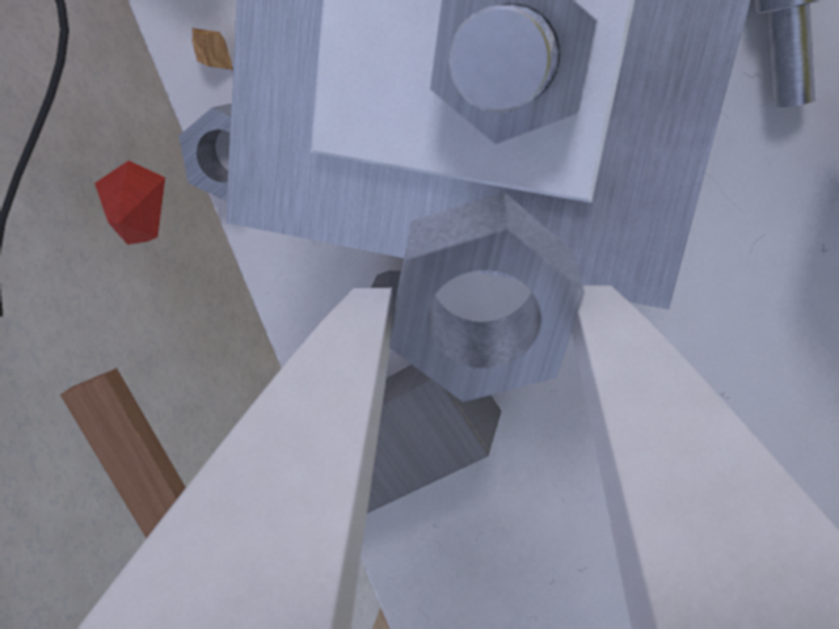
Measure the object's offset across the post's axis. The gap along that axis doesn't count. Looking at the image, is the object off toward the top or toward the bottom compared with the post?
It's off toward the bottom of the image.
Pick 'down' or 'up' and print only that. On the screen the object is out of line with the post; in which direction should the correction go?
up
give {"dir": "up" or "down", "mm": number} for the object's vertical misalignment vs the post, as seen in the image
{"dir": "down", "mm": 41}
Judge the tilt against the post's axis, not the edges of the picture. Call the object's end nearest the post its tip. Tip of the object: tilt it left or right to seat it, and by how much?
Right by 10°
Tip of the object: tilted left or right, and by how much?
Left by 10°
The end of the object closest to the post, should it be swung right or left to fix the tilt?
It should be swung right.
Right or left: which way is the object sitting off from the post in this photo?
left
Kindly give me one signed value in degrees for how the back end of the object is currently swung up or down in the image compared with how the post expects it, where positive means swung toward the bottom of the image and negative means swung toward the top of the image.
+11°
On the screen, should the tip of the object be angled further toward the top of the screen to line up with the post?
No
